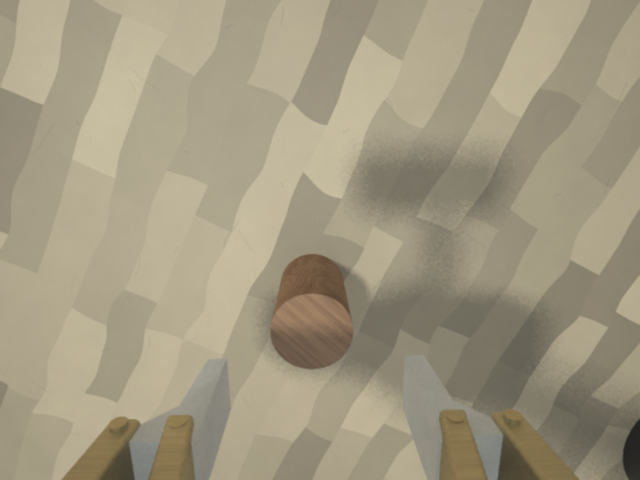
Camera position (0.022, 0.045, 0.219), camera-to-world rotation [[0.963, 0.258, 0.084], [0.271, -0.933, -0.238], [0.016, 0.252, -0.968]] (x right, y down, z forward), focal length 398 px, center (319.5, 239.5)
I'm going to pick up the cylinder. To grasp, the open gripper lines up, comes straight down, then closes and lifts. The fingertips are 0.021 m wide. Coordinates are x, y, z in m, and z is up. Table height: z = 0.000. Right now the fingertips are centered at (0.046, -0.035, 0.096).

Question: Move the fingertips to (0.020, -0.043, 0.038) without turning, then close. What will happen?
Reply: A finger hits the cylinder on the way in.
